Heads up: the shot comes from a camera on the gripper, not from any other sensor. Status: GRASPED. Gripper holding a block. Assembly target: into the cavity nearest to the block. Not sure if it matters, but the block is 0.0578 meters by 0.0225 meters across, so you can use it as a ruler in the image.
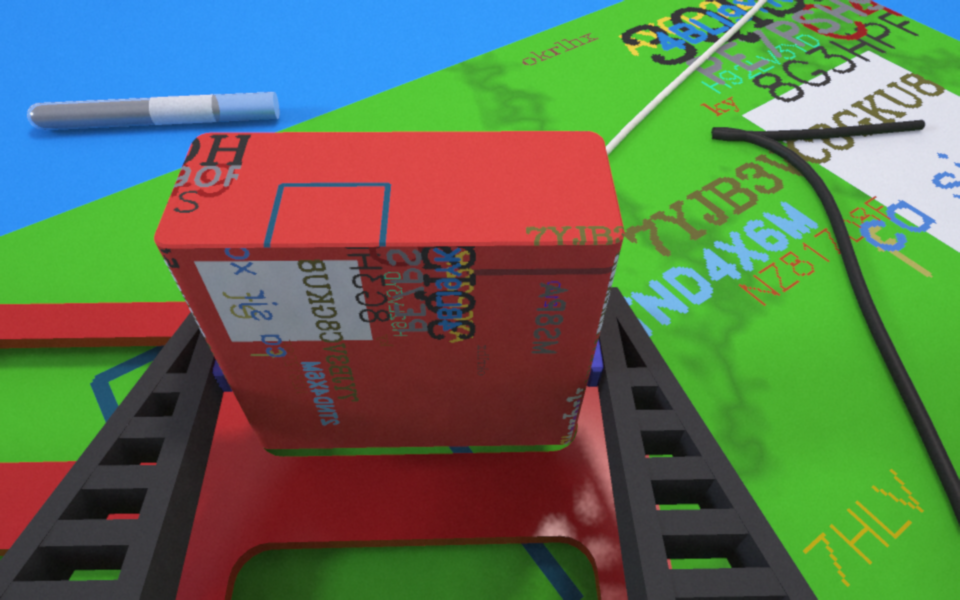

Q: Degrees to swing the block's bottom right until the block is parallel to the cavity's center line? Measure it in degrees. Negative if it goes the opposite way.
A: 0
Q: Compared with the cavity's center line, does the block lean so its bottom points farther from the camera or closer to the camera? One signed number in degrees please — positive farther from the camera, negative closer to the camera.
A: 0
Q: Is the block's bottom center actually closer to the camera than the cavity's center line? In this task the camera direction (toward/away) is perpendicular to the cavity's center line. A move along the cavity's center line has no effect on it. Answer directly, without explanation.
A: yes
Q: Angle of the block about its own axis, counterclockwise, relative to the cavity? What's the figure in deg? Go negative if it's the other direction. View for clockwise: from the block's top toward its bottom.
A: 0
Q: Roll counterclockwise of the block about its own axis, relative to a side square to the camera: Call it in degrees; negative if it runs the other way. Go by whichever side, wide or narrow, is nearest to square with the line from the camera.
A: -8
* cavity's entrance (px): (420, 389)
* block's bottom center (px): (419, 394)
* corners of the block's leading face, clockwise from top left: (278, 348), (563, 344), (575, 445), (257, 450)
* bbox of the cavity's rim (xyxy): [253, 330, 581, 457]
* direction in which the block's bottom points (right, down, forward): [-0.01, 0.63, 0.77]
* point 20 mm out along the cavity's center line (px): (414, 333)
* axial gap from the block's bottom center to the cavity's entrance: 11.8 mm
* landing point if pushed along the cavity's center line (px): (422, 424)
